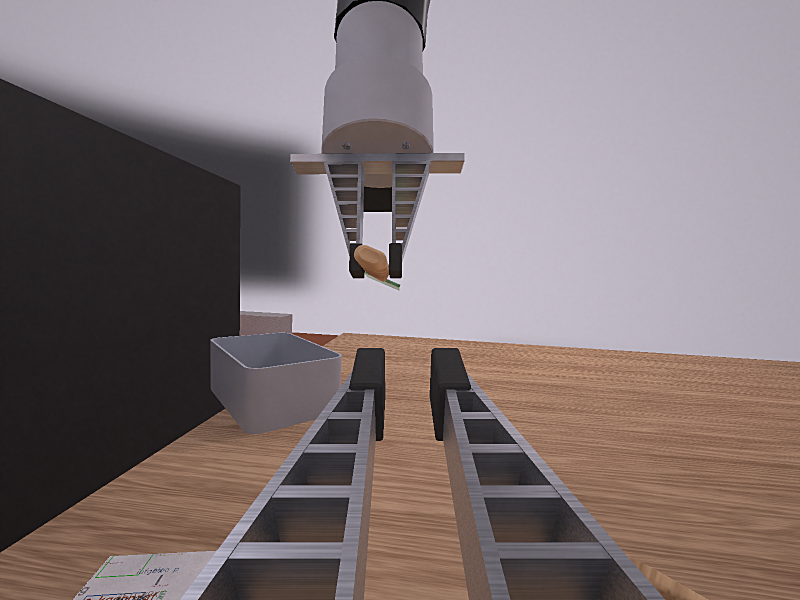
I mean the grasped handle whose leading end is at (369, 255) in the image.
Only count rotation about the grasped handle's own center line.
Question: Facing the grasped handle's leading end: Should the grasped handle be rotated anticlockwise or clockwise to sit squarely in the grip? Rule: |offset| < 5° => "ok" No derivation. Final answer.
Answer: Anticlockwise

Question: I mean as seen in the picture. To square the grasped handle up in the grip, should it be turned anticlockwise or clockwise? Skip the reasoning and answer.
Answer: Anticlockwise

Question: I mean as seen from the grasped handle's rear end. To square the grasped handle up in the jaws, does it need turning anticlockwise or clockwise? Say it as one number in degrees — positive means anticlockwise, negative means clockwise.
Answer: -23
